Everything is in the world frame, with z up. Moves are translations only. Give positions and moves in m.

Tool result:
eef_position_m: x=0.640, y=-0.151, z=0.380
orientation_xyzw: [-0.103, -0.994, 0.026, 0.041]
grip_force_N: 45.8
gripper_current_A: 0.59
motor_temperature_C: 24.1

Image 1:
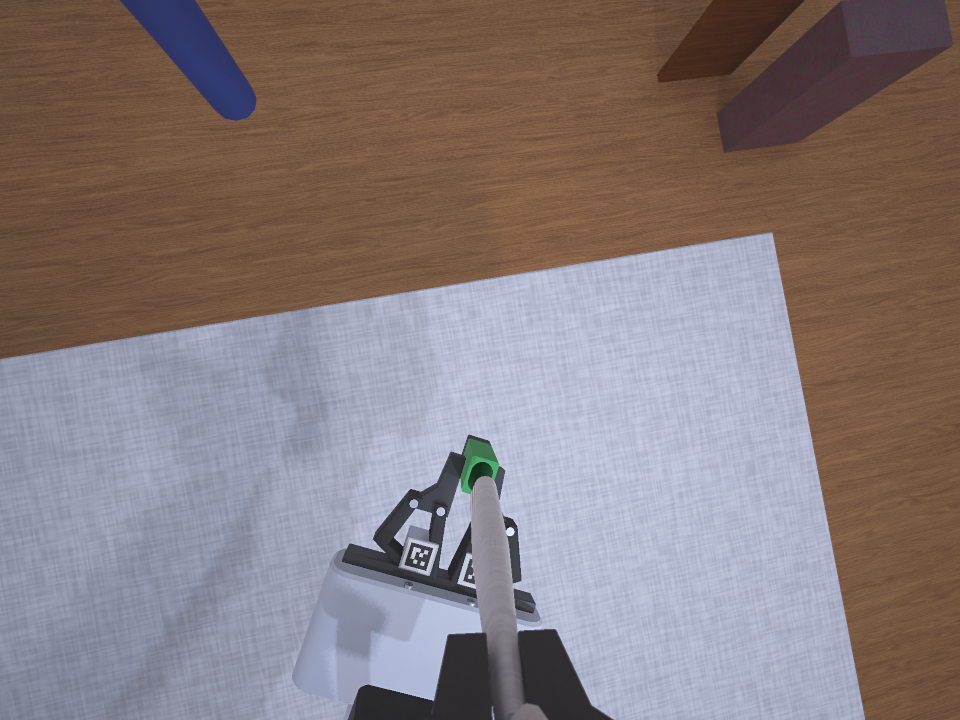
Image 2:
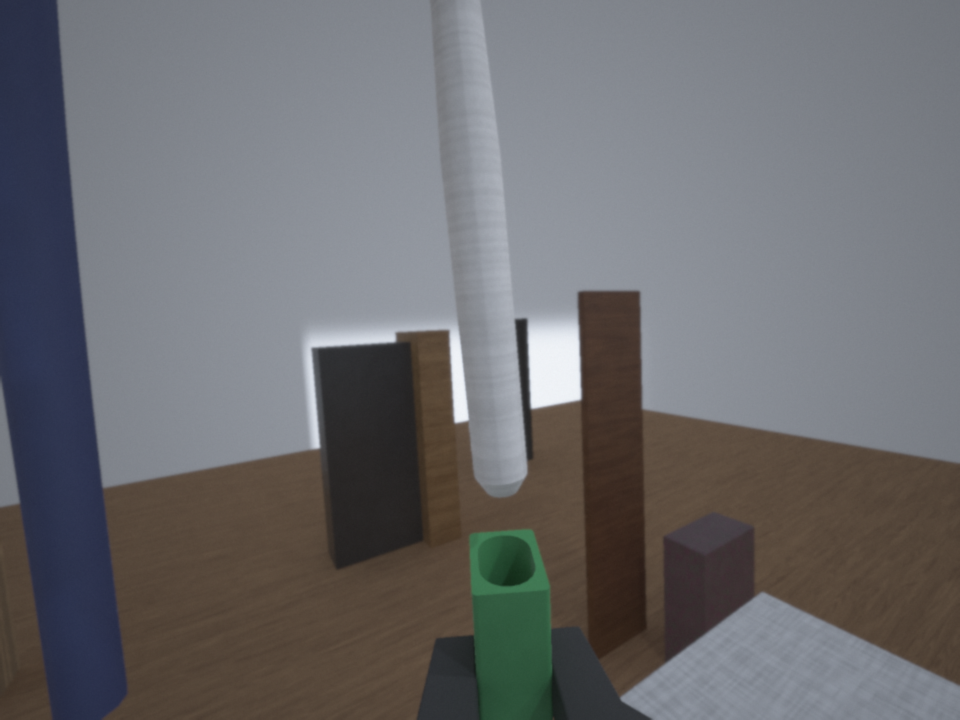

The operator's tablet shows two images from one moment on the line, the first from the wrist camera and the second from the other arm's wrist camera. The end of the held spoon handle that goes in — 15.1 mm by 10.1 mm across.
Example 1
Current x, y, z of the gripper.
x=0.640, y=-0.151, z=0.380
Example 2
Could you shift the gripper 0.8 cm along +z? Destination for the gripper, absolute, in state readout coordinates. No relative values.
x=0.640, y=-0.151, z=0.388
